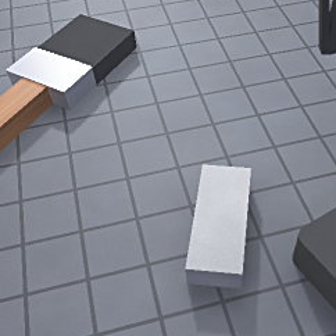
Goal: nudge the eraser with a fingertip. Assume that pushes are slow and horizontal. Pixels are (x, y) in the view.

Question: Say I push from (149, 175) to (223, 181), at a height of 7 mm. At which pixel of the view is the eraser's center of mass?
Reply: (220, 222)

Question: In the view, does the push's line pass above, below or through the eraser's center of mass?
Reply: Above it

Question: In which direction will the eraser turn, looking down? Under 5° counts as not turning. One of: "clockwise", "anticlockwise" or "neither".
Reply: clockwise
